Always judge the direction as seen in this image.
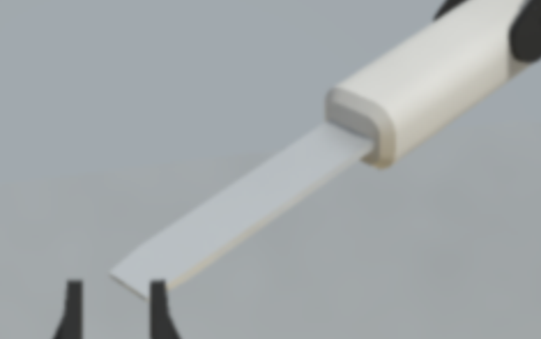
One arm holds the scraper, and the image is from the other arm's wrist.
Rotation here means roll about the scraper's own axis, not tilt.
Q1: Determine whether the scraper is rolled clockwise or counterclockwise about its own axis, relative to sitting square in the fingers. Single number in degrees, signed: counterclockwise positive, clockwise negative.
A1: -17.2
